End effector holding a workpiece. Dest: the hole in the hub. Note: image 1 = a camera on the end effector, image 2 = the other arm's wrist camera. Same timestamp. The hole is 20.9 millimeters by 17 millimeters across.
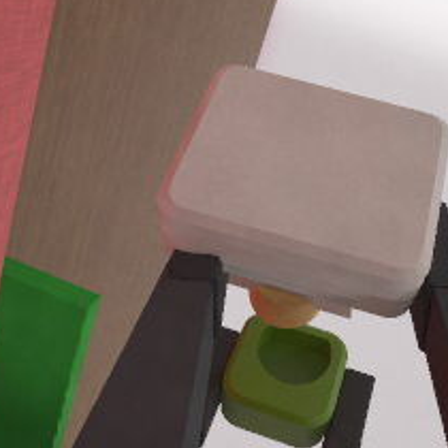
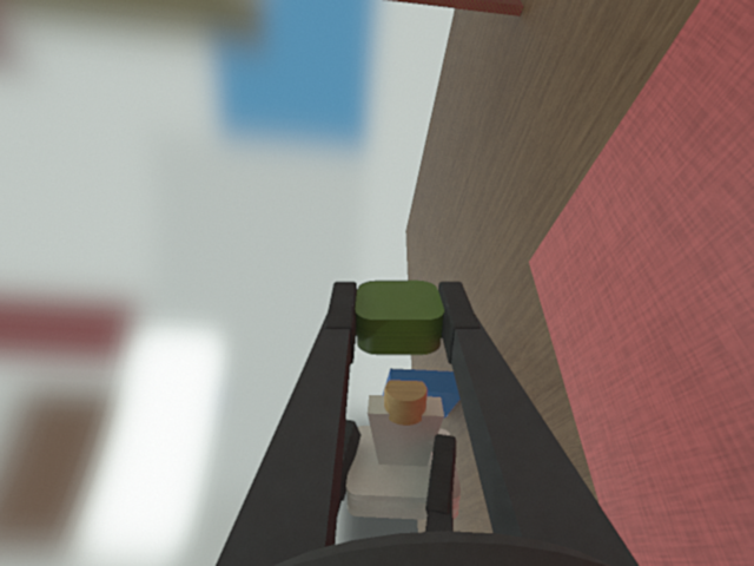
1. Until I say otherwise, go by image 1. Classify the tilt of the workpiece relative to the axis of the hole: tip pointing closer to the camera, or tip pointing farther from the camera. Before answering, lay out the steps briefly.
Tip at (285, 295)
50 mm back along its center line: (311, 169)
If it were straight, that would be at (315, 151)
The difference has a component of 17.4 px closer to the camera
At about 3.69 px/mm, that's 17.4 / 3.69 = 4.7 mm
Its rear end leans asin(4.7 / 50) = 5° that way, so its tip points farther from the camera
=> farther
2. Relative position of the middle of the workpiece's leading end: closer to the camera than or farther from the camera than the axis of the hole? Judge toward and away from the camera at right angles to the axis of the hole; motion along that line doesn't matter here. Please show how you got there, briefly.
Image 1: tip at (285, 295), hole at (294, 350)
Image 2: tip at (405, 387), hole at (395, 327)
Let g be the gap along the axis, d the offset away from image 1's camera, and s the offset to the right in image 1
s ≈ -5.4 mm
In image 1 it looks 12.1 mm out along the axis: 0.5 g + 0.87 d + 0.02 s = 12.1
In image 2 it looks 25.3 mm out along the axis: 0.84 g - 0.55 d - 0.02 s = 25.3
Solving: g = 28.5 mm, d = -2.3 mm
=> closer
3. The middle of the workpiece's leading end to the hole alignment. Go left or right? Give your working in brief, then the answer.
Tip at (285, 295), hole at (294, 350)
Gap along the axis ≈ 28.6 mm
Pushed straight in, it lands at (274, 353)
Its miss has a component of 19.4 px left
Scale that way ≈ 3.6 px/mm
Offset = 19.4 / 3.6 = 5.4 mm
=> right
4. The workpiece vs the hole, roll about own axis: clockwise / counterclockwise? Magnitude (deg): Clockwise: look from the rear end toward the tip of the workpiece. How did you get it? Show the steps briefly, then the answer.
Across its tip, its midline runs from (252, 286) to (319, 305)
Matched to the hole, that would run from (252, 284) to (319, 306)
So it's rolled about 2° counterclockwise
=> 2 degrees counterclockwise
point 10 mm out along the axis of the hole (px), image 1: (299, 331)
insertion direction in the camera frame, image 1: [-0.10, 0.67, 0.74]
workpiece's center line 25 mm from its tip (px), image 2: (403, 433)
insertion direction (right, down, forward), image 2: [0.00, -0.89, -0.45]
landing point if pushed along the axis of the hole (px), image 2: (408, 331)
